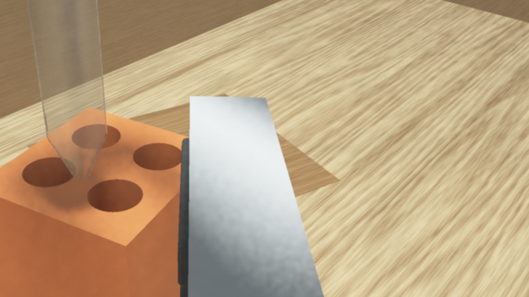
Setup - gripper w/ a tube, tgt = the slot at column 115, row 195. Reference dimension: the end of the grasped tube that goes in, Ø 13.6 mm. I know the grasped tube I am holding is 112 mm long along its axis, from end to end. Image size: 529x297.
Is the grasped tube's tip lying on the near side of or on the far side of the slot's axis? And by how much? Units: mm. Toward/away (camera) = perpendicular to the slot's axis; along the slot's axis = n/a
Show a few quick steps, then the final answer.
Tip at (81, 176), slot at (115, 195)
Gap along the axis ≈ 8.7 mm
Pushed straight in, it lands at (85, 205)
Its miss has a component of 7.4 px to the near side
Scale that way ≈ 2.38 px/mm
Offset = 7.4 / 2.38 = 3.1 mm
Answer: near side, 3.1 mm
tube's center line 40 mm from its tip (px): (64, 15)
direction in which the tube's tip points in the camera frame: [-0.04, 0.81, 0.59]
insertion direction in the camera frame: [-0.04, 0.81, 0.59]
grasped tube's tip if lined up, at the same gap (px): (113, 166)
